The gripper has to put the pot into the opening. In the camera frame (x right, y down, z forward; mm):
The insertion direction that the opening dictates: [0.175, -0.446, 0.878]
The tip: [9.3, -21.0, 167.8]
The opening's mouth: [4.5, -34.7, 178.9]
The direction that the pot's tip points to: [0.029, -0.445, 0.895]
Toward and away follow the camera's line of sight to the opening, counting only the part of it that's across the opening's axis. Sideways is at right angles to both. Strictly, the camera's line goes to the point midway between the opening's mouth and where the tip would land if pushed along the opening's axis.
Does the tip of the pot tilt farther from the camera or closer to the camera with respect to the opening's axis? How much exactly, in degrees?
farther, 4°

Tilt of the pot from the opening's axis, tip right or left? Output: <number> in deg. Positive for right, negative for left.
-8

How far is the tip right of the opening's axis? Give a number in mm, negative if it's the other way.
+9.8

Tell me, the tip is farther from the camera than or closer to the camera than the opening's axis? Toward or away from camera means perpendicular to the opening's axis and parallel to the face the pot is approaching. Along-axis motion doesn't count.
farther
